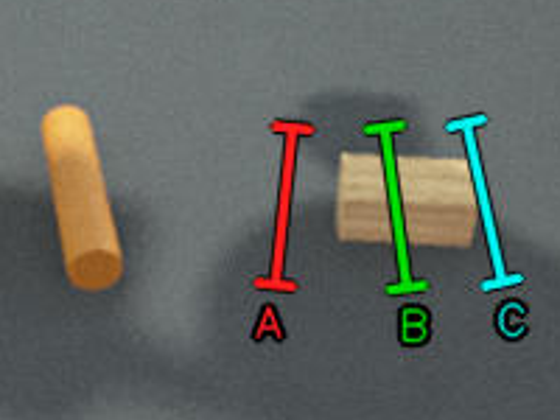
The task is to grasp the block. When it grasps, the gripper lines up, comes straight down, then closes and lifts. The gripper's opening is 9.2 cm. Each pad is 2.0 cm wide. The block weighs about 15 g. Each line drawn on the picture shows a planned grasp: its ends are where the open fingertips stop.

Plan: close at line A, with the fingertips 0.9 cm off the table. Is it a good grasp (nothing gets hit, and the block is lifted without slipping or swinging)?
No.
